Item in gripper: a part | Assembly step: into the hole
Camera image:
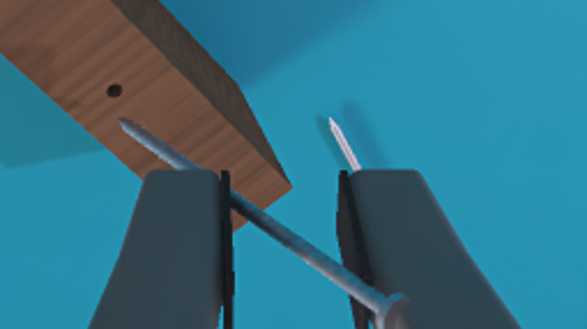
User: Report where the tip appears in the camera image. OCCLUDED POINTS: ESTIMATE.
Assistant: (118, 118)
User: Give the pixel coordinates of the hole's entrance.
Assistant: (114, 91)
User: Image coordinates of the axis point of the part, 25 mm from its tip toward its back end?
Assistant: (210, 183)
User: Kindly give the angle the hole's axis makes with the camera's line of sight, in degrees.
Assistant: 36°
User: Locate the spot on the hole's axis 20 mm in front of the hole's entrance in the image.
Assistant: (143, 174)
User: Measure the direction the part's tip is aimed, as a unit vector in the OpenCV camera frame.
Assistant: [-0.54, -0.23, 0.81]
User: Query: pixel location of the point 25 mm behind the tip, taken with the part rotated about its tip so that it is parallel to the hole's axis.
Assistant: (156, 231)
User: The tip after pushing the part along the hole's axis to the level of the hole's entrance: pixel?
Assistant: (112, 102)
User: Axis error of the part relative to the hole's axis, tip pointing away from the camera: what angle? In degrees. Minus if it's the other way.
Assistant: 7
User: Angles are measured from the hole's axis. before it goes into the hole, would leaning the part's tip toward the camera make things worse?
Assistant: no
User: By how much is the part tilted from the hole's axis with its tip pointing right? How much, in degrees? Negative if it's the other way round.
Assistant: -20
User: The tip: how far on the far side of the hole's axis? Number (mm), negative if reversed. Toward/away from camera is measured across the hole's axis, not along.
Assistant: 2.0
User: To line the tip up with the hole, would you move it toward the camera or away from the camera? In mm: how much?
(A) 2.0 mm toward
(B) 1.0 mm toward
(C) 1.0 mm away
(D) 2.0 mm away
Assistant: A
